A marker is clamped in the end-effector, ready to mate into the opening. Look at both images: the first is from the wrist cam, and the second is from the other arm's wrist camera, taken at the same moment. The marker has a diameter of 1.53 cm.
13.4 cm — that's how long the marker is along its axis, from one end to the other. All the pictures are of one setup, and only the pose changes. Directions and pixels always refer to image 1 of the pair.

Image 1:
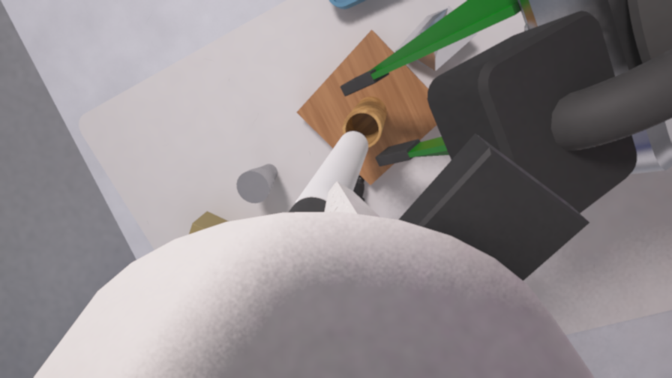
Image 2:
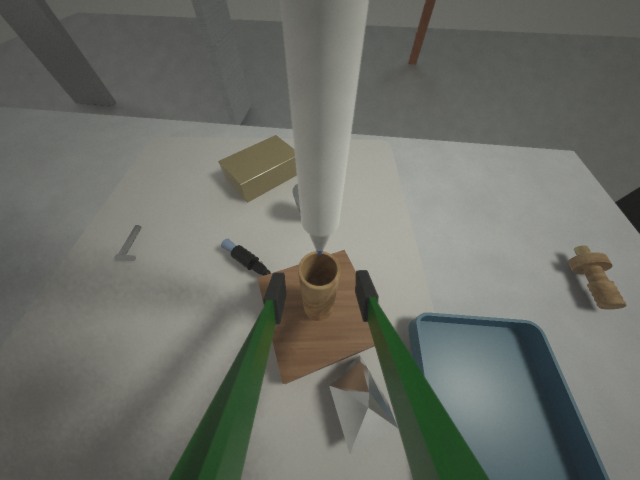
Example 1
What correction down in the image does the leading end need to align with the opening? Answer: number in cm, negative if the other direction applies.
0.00
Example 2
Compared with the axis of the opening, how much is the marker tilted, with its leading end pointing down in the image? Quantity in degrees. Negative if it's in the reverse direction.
0
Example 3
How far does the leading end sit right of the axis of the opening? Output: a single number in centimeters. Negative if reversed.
0.00
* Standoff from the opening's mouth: 1.73 cm

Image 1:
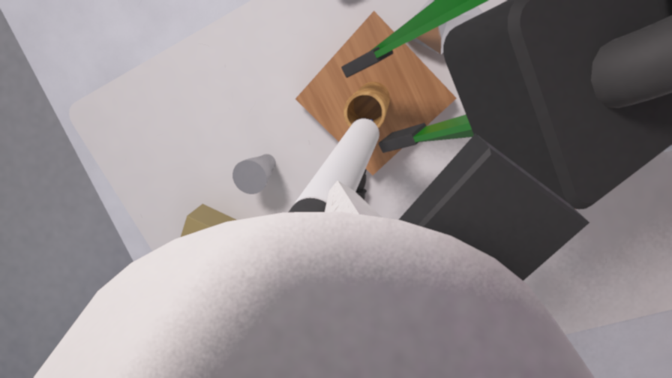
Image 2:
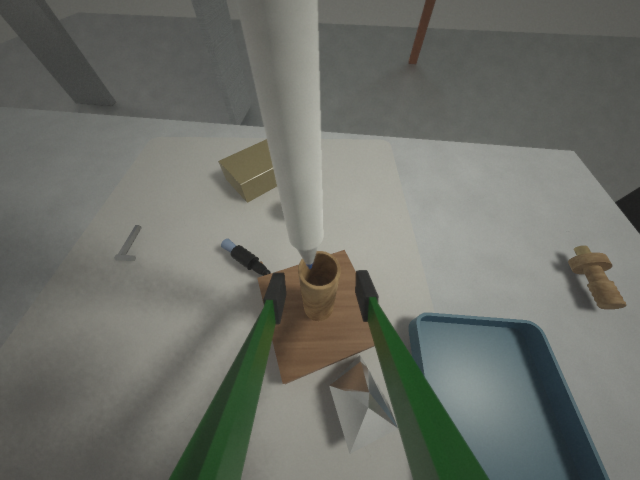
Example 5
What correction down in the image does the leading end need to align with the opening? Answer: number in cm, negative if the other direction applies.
-0.34
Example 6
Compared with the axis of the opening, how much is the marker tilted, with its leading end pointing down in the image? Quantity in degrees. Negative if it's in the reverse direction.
-4
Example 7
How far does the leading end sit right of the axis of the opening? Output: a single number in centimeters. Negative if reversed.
0.47
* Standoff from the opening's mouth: 0.71 cm

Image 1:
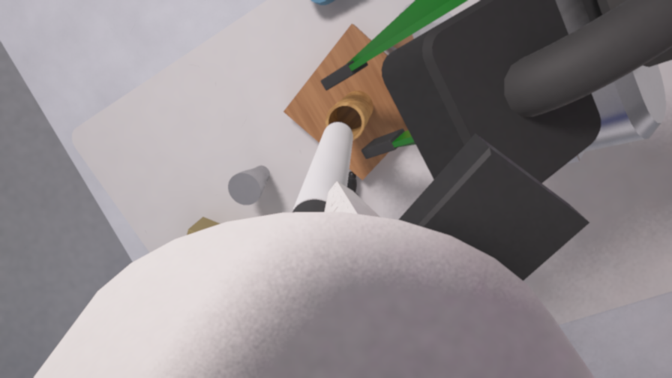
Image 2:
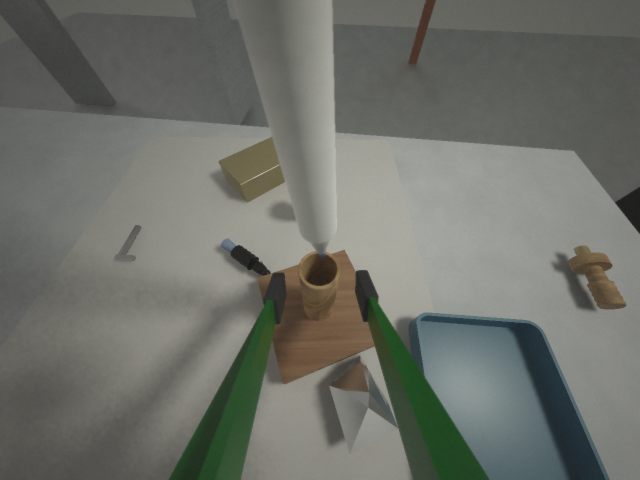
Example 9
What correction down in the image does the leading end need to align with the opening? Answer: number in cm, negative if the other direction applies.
0.17
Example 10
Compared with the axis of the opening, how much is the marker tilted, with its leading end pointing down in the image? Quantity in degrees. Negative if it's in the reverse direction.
-3
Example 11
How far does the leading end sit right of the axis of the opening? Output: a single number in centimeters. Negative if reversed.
0.01
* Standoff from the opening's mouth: 1.63 cm

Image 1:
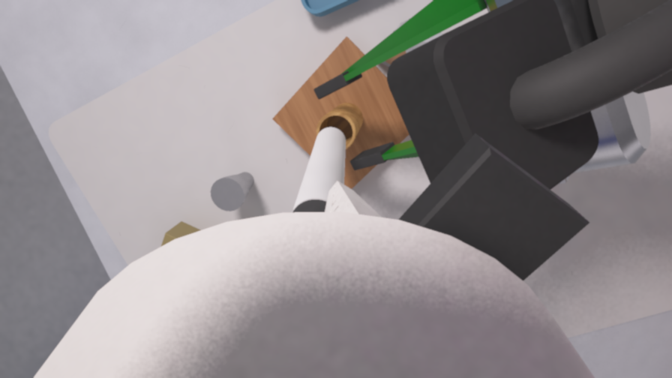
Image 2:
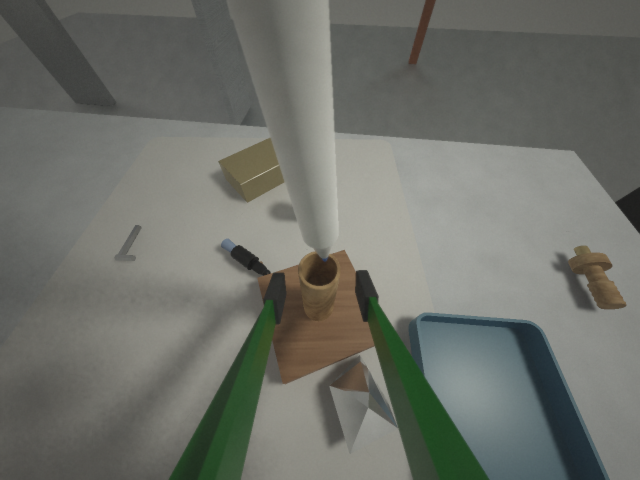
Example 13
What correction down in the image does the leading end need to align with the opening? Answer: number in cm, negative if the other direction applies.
0.32
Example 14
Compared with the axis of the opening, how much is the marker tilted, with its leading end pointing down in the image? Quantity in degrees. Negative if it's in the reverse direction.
-4
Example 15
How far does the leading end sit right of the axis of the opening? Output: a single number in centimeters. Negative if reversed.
0.00
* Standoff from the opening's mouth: 1.31 cm
